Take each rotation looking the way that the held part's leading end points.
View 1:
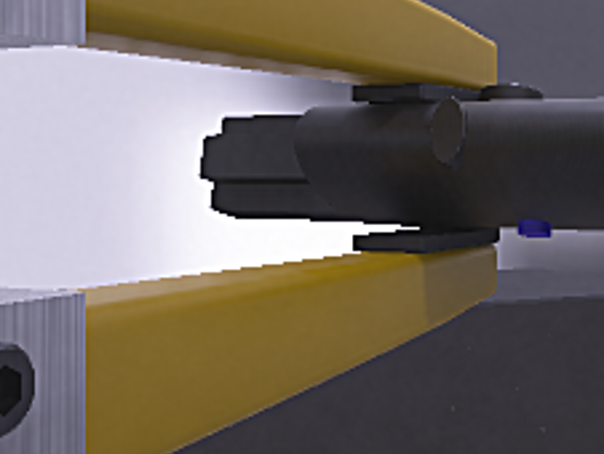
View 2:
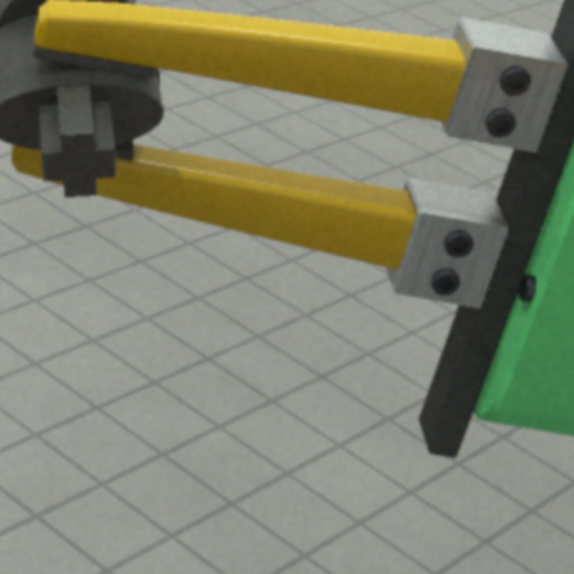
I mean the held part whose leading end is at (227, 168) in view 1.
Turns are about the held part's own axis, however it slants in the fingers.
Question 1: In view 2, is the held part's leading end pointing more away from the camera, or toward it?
Toward
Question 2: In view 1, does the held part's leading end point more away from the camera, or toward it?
Away
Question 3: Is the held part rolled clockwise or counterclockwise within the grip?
Clockwise
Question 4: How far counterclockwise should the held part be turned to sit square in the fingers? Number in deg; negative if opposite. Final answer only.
14
